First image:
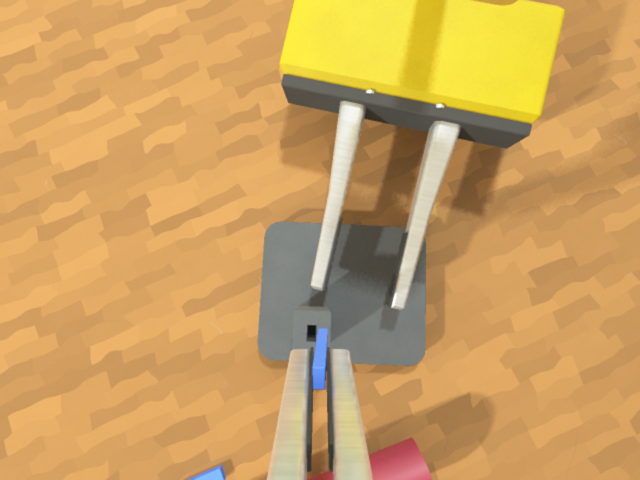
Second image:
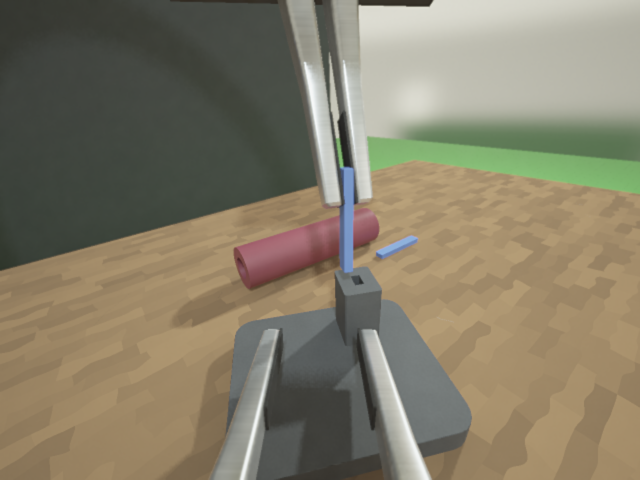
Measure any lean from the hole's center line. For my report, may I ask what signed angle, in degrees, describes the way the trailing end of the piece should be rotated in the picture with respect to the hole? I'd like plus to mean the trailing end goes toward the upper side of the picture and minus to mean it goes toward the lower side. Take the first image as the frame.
+8°
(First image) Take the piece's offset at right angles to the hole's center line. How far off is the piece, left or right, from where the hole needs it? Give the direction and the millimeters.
5.2 mm right
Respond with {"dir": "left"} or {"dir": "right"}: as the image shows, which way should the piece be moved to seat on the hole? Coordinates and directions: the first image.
{"dir": "left"}
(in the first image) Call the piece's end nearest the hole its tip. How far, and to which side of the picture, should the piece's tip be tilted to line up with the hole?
3° to the left
